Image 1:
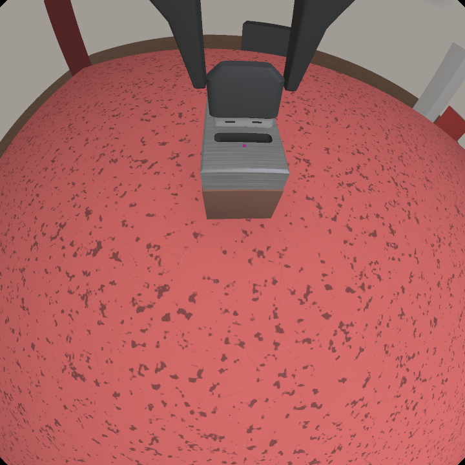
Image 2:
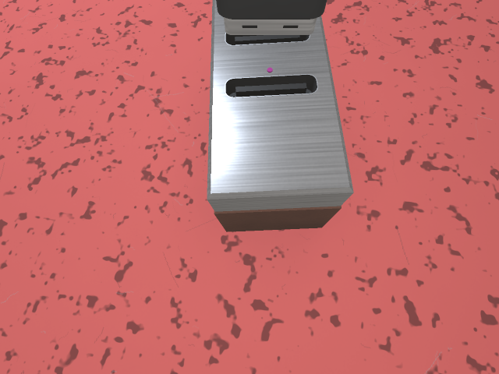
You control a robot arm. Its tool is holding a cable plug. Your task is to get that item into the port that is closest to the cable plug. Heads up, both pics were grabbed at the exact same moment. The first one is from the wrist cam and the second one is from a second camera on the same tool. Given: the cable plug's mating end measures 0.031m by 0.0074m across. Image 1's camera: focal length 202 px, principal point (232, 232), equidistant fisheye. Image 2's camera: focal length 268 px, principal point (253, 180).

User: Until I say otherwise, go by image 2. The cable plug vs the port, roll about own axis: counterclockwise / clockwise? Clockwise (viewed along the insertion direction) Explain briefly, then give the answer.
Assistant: Across its leading end, its midline runs from (225, 27) to (313, 27)
Matched to the port, that would run from (225, 29) to (313, 26)
So it's rolled about 2° clockwise
Answer: Clockwise

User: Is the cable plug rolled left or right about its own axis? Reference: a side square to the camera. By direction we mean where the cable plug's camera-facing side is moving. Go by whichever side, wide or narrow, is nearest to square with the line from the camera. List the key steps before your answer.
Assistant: Across its leading end, its midline runs from (225, 27) to (313, 27)
Square to the camera, that would run from (225, 25) to (313, 30)
So it's rolled about 4° right
Answer: Right

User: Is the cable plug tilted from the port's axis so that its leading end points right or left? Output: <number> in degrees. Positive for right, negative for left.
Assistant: -2

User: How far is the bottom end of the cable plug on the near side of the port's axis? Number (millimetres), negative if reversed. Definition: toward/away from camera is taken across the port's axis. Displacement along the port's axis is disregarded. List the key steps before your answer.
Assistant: Image 2: leading end at (269, 27), port at (267, 35)
Image 1: leading end at (243, 122), port at (243, 137)
Let g be the gap along the axis, d the offset away from image 2's camera, and s the offset to the right in image 2
s ≈ 0.7 mm
In image 2 it looks 2.3 mm out along the axis: 0.76 g + 0.65 d = 2.3
In image 1 it looks 8.0 mm out along the axis: 0.76 g - 0.65 d - 0.04 s = 8.0
Solving: g = 6.8 mm, d = -4.4 mm
Answer: 4.4

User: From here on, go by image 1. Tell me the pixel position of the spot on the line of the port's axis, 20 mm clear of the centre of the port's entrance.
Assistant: (246, 107)

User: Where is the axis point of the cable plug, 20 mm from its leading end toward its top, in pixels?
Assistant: (244, 90)

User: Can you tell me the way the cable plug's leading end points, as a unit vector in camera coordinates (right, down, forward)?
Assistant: [0.00, 0.37, 0.93]

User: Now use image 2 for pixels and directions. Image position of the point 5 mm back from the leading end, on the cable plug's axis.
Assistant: (270, 14)

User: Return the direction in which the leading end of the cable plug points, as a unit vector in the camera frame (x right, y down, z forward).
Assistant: [0.00, 0.37, 0.93]

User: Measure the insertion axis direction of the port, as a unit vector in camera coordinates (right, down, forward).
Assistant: [0.03, 0.36, 0.93]

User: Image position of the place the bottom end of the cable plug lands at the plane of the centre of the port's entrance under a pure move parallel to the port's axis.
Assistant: (268, 44)

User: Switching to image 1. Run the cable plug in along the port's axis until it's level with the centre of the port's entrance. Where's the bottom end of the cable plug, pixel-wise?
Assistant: (242, 132)
